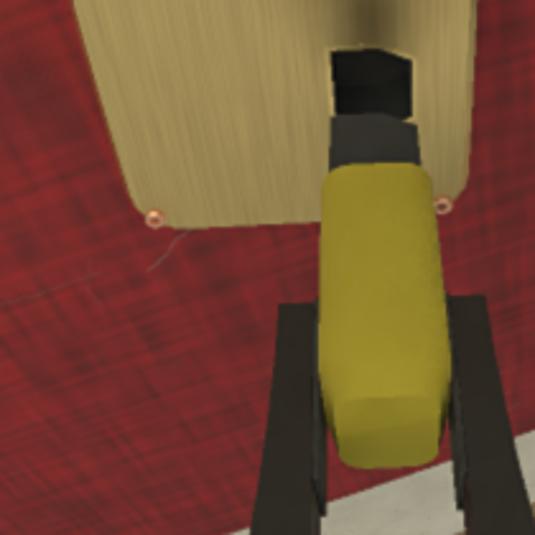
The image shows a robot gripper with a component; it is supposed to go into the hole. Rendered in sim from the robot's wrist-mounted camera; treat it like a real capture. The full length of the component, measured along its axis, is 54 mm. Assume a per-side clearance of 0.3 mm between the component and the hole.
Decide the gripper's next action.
It's lined up and straight, so slide it straight in.
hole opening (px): (372,90)
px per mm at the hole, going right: 5.4
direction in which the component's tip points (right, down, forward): [-0.04, -0.76, 0.65]
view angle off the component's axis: 42°
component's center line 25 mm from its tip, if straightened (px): (380,265)
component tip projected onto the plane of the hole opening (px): (372,89)
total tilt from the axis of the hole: 0°
